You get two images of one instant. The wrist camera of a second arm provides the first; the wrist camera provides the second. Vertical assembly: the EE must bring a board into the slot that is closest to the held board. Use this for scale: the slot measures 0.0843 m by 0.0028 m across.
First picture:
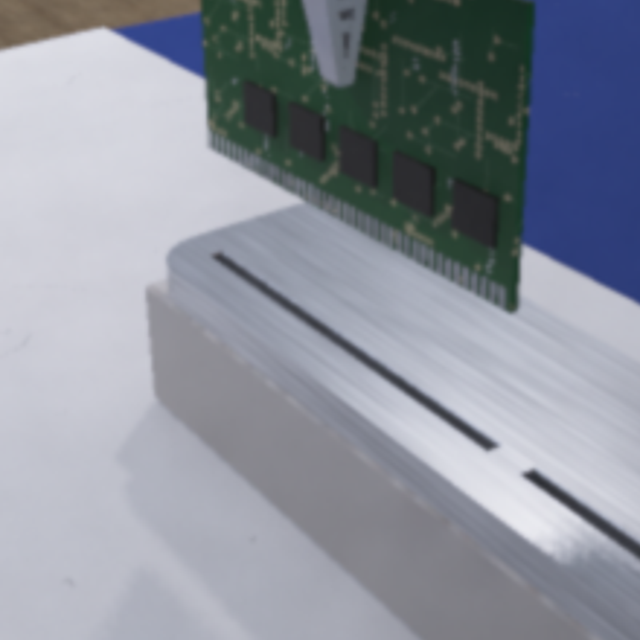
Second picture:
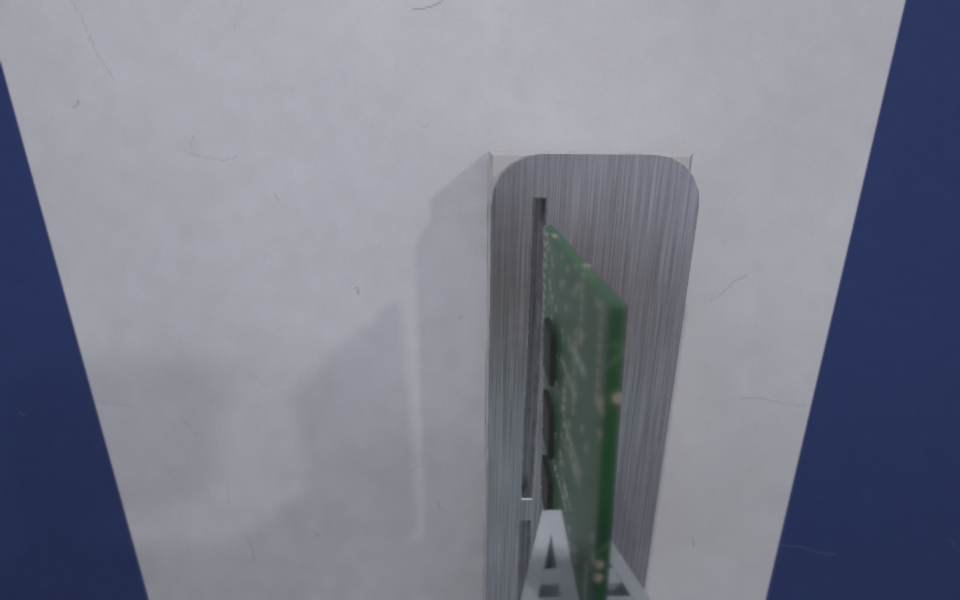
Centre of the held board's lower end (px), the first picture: (344, 220)
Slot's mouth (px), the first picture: (338, 338)
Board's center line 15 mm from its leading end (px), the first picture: (343, 139)
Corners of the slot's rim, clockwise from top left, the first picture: (213, 257), (225, 253), (497, 442), (484, 448)
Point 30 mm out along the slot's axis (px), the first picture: (336, 187)
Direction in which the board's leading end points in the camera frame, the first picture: [0.04, 0.88, 0.46]
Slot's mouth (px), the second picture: (532, 364)
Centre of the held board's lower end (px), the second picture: (544, 421)
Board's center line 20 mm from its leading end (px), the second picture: (559, 485)
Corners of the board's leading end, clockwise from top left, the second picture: (543, 235), (552, 235), (545, 568), (539, 568)
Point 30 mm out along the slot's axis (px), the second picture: (547, 428)
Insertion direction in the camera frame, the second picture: [0.00, -0.30, 0.95]
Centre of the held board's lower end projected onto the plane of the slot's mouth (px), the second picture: (532, 370)
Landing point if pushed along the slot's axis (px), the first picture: (345, 342)
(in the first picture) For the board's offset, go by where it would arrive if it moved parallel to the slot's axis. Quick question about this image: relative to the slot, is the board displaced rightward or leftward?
It's displaced rightward.
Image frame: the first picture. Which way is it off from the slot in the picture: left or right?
Right
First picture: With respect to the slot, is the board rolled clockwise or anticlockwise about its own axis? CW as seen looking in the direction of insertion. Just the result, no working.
Anticlockwise
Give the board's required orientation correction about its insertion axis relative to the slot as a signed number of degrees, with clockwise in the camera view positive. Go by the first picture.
2°
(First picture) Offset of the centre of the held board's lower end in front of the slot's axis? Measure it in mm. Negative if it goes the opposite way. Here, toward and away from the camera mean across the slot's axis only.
1.4
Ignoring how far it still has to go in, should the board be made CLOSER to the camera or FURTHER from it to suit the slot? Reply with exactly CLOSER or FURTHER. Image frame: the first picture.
FURTHER
